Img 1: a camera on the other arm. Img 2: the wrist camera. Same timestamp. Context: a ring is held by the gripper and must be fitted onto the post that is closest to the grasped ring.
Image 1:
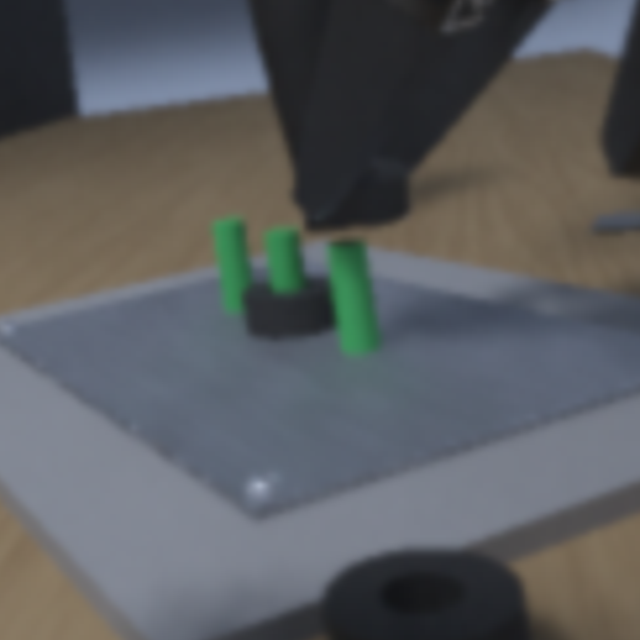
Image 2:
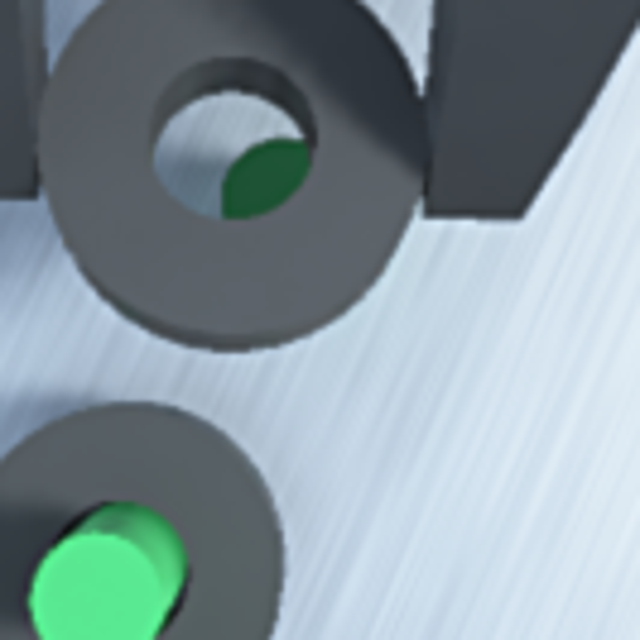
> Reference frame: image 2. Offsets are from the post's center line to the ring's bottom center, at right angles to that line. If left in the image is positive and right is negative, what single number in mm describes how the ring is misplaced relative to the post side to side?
+3.6 mm
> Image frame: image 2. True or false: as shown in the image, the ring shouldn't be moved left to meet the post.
True
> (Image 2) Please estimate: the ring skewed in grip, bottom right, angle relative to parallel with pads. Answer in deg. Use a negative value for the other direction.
0
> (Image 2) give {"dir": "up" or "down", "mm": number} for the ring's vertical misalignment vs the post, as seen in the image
{"dir": "up", "mm": 1.9}
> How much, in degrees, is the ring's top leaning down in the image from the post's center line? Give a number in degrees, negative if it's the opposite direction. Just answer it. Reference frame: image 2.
-8
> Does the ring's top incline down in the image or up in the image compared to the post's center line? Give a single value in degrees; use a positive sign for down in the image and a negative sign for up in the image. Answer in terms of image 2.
-8
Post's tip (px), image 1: (345, 242)
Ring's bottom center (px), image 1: (355, 212)
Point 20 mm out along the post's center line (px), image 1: (333, 161)
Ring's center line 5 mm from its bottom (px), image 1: (354, 192)
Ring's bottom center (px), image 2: (231, 169)
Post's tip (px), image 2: (283, 199)
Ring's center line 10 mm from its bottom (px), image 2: (232, 138)
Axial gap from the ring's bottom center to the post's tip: 6.6 mm
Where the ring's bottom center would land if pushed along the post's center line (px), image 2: (235, 175)
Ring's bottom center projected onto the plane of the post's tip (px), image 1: (359, 239)
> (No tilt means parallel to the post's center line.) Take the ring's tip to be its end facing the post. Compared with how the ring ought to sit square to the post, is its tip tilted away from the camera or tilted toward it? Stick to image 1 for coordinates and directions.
Away from the camera
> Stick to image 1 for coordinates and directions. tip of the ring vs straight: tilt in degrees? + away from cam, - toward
+8°
